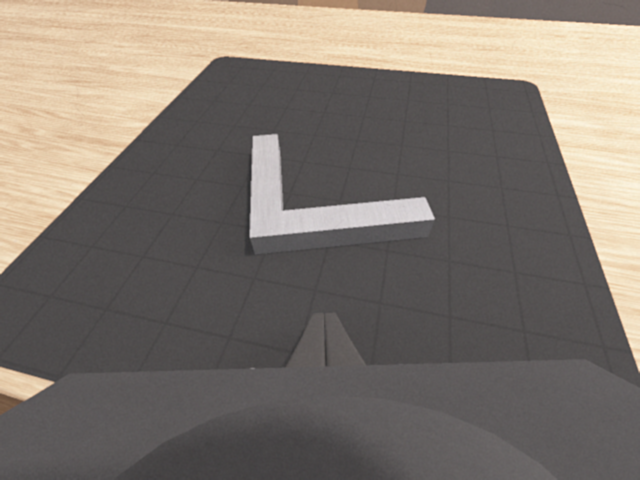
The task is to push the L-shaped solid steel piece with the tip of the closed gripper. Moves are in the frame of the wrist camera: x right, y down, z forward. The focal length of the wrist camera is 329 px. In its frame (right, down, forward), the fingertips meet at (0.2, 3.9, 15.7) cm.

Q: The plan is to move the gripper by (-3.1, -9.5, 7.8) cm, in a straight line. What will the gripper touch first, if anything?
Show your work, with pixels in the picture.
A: Path of the gripper's tip: (324, 322) to (278, 160)
Height above the table: 1.1 cm to 1.1 cm
After 5.1 cm, a finger hits the L-shaped solid steel piece at (292, 234).
Answer: The L-shaped solid steel piece
